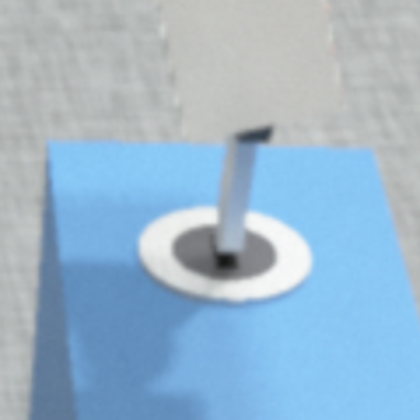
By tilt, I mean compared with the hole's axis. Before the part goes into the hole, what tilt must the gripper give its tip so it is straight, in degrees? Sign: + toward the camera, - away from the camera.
+11°
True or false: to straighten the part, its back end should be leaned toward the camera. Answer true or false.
false
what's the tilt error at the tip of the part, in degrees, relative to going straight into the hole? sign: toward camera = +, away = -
-11°
